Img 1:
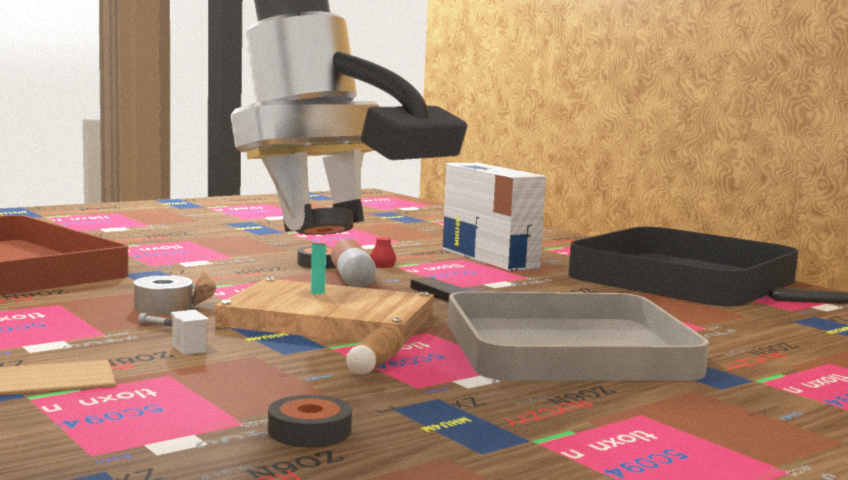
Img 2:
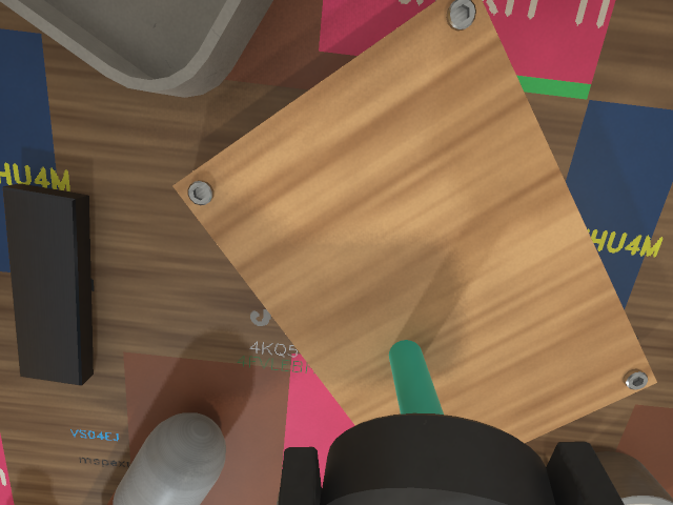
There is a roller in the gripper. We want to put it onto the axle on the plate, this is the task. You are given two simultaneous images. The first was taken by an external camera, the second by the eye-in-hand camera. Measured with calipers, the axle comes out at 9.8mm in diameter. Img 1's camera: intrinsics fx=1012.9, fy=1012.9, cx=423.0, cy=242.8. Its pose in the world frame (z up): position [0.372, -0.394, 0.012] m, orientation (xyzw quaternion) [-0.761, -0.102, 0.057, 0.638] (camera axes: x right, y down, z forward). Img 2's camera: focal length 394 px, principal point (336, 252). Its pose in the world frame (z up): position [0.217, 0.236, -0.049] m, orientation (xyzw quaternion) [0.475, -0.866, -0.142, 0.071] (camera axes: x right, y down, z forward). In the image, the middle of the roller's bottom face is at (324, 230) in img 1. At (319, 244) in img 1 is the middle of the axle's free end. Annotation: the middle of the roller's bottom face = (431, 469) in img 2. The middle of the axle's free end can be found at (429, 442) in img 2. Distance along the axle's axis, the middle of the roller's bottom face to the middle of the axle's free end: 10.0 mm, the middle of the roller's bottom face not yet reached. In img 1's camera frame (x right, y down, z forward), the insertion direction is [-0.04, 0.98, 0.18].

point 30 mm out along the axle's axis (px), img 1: (320, 200)
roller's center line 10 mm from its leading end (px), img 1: (323, 215)
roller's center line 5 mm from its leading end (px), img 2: (432, 498)
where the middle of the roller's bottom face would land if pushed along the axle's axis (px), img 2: (421, 430)
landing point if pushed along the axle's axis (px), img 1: (324, 244)
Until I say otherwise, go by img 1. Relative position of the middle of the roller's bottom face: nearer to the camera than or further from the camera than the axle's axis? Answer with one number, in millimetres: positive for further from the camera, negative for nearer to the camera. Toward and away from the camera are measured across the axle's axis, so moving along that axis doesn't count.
-1
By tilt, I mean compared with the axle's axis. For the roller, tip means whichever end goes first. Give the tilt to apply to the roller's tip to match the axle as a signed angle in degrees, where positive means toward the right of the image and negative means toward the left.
-5.5°
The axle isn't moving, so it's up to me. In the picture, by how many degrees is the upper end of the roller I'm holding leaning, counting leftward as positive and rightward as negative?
5.5°
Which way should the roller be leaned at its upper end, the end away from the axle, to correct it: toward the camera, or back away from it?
Toward the camera
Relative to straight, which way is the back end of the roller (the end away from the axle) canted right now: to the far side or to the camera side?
Far side
